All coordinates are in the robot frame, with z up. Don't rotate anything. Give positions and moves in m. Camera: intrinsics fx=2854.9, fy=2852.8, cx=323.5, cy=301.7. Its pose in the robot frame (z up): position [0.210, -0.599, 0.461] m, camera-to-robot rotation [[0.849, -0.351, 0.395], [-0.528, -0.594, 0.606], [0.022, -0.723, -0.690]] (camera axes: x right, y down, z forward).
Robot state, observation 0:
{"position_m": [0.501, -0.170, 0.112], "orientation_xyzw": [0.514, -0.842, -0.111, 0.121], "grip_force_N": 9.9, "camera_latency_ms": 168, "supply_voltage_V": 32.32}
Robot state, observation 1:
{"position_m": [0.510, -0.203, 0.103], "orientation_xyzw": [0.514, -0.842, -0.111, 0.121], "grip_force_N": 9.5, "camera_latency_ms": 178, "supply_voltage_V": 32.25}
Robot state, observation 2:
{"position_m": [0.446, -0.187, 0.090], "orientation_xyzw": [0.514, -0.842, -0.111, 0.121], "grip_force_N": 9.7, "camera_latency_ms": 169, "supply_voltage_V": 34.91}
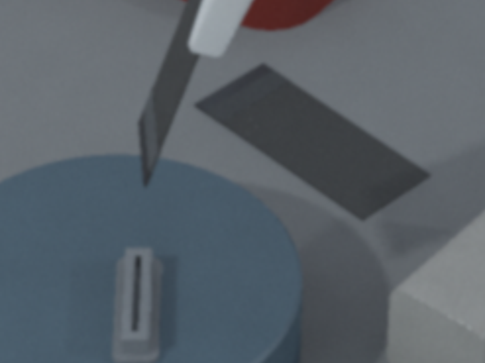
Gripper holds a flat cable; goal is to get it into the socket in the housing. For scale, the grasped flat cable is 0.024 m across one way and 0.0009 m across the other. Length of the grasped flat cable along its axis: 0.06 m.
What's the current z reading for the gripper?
0.090 m
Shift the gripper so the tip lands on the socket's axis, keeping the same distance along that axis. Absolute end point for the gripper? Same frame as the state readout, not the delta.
[0.437, -0.200, 0.090]
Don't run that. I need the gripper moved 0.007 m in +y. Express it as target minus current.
[0.000, 0.007, 0.000]
